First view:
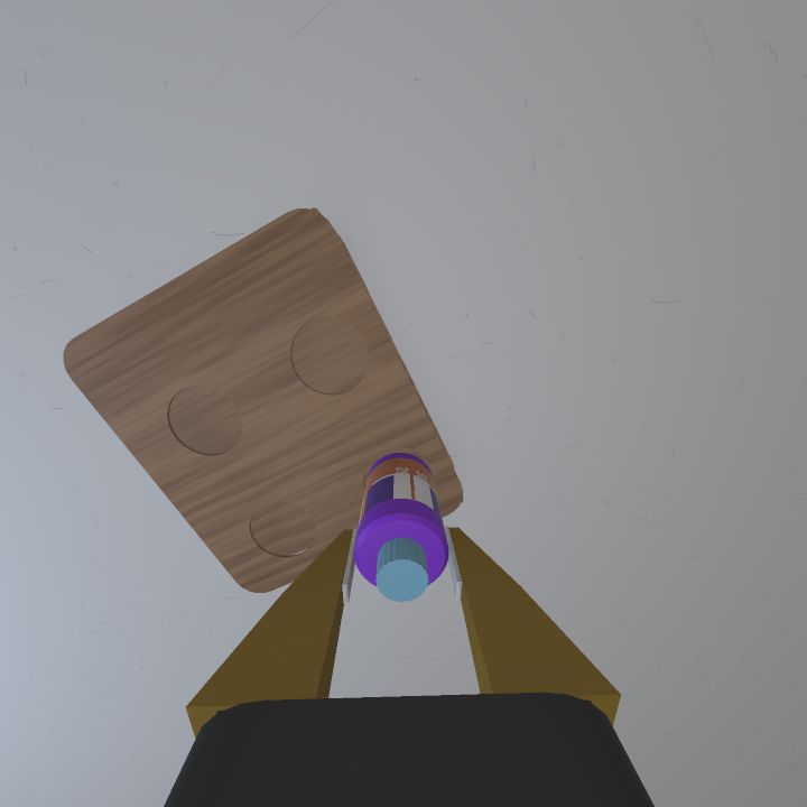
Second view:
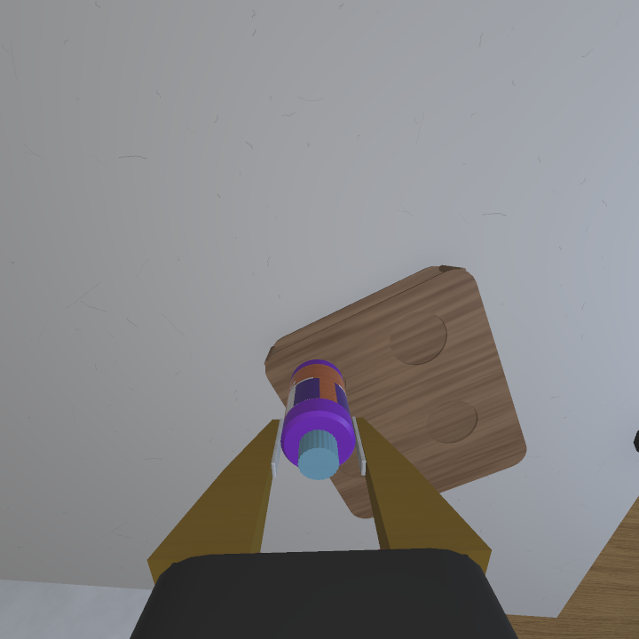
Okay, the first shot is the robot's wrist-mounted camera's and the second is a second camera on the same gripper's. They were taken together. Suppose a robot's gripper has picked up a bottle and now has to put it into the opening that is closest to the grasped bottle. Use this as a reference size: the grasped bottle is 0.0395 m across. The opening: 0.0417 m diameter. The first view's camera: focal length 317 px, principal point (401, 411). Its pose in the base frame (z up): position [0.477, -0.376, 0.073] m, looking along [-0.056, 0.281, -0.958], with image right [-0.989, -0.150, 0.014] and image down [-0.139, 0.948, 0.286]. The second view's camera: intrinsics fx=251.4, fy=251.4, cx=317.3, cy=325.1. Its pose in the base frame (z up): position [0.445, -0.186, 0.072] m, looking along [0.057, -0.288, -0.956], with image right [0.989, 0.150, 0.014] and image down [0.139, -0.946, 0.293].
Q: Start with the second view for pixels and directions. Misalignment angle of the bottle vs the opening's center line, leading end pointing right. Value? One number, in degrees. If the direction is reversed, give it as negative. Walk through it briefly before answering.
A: Leading end at (316, 381)
50 mm back along its center line: (317, 426)
If it were straight, that would be at (317, 426)
The difference has a component of 0.0 px left
At about 1.74 px/mm, that's 0.0 / 1.74 = 0.0 mm
Its rear end leans asin(0.0 / 50) = 0° that way
=> 0
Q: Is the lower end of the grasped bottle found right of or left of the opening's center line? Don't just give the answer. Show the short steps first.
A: Leading end at (316, 381), opening at (318, 383)
Gap along the axis ≈ 0.3 mm
Pushed straight in, it lands at (316, 381)
Its miss has a component of 1.9 px left
Scale that way ≈ 1.31 px/mm
Offset = 1.9 / 1.31 = 1.5 mm
=> Left
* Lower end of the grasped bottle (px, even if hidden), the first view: (400, 481)
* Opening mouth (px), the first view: (397, 478)
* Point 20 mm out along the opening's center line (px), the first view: (397, 496)
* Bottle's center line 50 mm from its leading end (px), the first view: (401, 535)
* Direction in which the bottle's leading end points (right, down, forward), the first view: [-0.01, -0.28, 0.96]
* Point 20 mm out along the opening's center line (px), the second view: (319, 398)
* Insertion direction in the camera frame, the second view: [-0.01, -0.29, 0.96]
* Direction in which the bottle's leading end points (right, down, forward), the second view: [-0.01, -0.30, 0.95]
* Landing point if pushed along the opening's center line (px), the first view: (400, 481)
